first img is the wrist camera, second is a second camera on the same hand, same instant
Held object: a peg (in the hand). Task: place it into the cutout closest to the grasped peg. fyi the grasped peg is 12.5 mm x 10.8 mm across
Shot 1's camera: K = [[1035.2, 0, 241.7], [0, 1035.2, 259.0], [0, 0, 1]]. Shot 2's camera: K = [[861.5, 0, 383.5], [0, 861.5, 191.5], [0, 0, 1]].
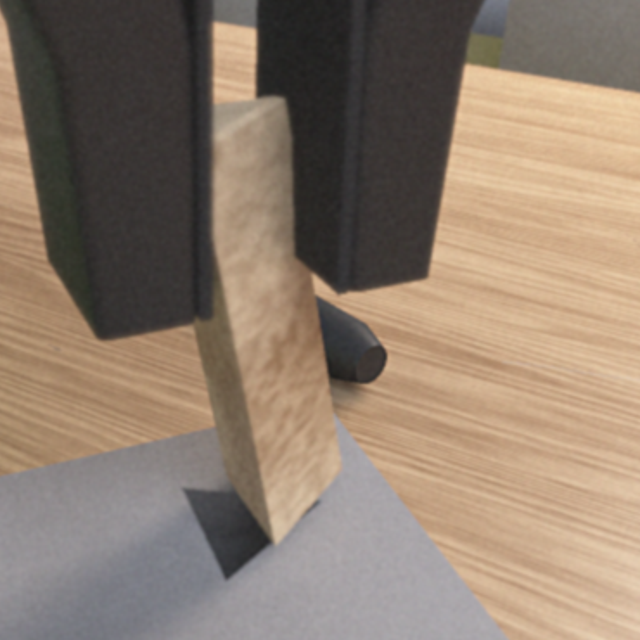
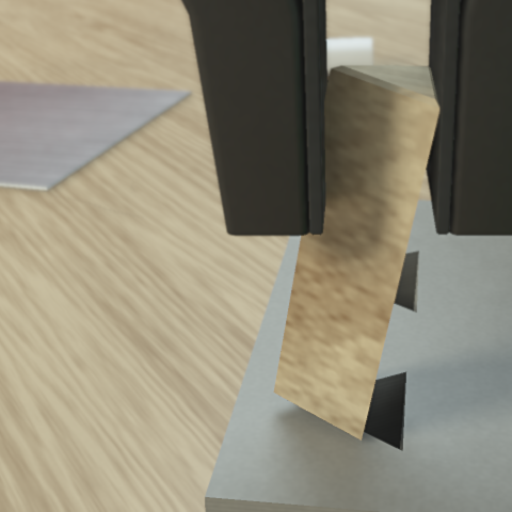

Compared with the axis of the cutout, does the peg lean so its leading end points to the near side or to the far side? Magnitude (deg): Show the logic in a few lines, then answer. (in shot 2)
If it were straight, the peg would be seen about 51° from end-on
It's seen about 51° from end-on
Its rear end leans 51 - 51 = 0°
Answer: 0°
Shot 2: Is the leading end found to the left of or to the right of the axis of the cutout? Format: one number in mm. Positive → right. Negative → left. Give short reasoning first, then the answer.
Leading end at (331, 403), cutout at (369, 406)
Gap along the axis ≈ 0.6 mm
Pushed straight in, it lands at (331, 408)
Its miss has a component of 37.8 px left
Scale that way ≈ 8.14 px/mm
Offset = 37.8 / 8.14 = 4.6 mm
Answer: -4.6
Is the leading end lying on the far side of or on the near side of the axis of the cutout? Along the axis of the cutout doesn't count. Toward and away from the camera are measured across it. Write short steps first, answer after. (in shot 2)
Shot 2: leading end at (331, 403), cutout at (369, 406)
Shot 1: leading end at (281, 499), cutout at (243, 521)
Let g be the gap along the axis, d the offset away from shot 2's camera, and s the offset to the right in shot 2
s ≈ -4.7 mm
In shot 2 it looks 0.0 mm out along the axis: 0.78 g + 0.63 d + 0.02 s = 0.0
In shot 1 it looks 2.0 mm out along the axis: 0.77 g - 0.6 d - 0.23 s = 2.0
Solving: g = 0.7 mm, d = -0.7 mm
Answer: Near side
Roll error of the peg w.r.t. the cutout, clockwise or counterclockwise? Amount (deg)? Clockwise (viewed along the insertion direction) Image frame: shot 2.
4° counterclockwise
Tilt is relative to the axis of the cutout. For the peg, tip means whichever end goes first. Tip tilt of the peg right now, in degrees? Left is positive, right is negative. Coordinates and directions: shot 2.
+8°
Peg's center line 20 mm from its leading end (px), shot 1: (251, 338)
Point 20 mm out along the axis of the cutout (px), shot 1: (235, 352)
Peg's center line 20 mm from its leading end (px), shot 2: (361, 265)
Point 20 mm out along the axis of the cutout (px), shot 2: (378, 265)
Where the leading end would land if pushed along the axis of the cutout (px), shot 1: (282, 504)
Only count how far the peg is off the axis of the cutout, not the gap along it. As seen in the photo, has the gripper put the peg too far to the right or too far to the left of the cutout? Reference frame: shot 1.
It has put it too far to the right.
